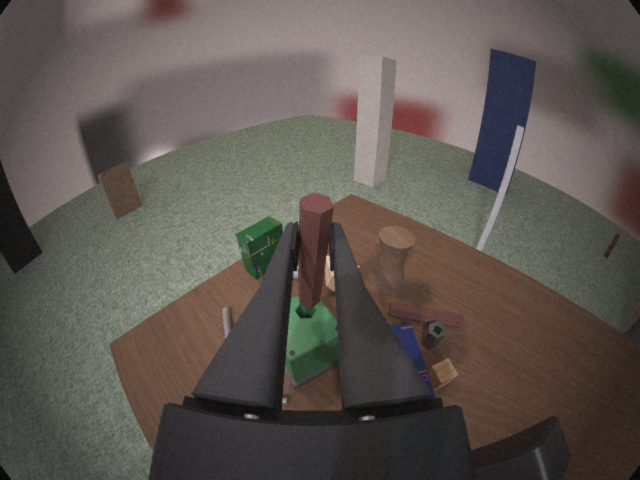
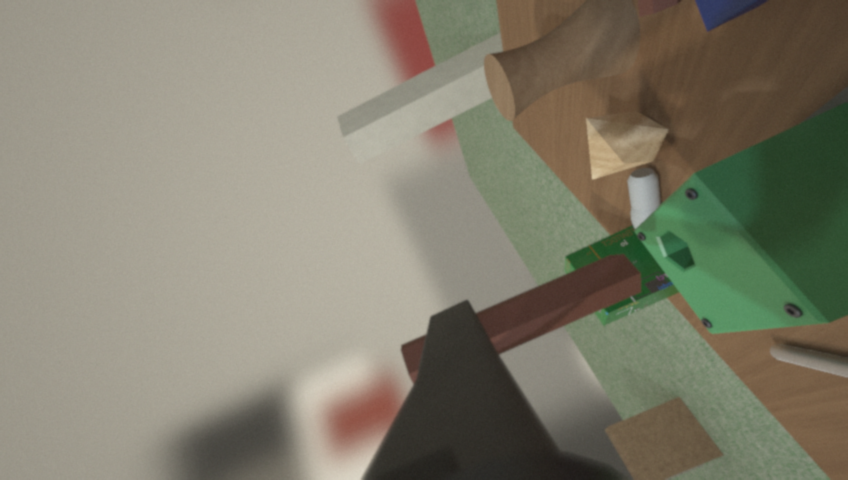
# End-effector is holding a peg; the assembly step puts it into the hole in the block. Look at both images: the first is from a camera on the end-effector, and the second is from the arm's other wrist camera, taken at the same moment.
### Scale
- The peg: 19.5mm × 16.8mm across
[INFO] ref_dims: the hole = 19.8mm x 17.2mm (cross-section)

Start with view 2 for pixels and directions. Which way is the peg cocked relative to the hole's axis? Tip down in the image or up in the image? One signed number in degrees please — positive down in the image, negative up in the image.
1
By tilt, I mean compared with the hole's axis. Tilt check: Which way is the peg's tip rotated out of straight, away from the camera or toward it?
The tip is rotated 9° away from the camera.
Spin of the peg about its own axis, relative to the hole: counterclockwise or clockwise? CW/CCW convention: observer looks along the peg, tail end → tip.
clockwise
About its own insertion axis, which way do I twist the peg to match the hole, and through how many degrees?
Counterclockwise, through 18 degrees.
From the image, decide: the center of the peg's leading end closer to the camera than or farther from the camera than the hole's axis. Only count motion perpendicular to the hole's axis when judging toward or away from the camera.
closer
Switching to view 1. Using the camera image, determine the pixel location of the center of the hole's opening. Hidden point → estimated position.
x=305, y=310
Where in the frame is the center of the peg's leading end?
x=308, y=298
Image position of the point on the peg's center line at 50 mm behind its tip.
x=311, y=261
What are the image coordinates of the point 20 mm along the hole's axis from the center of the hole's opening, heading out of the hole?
x=304, y=297
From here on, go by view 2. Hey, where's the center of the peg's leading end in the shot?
x=624, y=272
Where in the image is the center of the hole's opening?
x=674, y=250
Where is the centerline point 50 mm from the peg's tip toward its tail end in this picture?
x=519, y=318
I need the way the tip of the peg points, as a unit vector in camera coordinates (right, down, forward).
[0.92, -0.37, 0.08]
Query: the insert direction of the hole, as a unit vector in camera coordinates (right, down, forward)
[0.90, -0.43, -0.06]
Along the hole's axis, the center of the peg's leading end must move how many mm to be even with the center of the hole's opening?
26.9 mm
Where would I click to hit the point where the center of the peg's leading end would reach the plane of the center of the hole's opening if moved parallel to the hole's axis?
x=684, y=245
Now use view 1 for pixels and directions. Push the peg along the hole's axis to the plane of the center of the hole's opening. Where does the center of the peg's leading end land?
x=309, y=316
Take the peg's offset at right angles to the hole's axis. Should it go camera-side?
No.
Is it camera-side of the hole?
Yes.
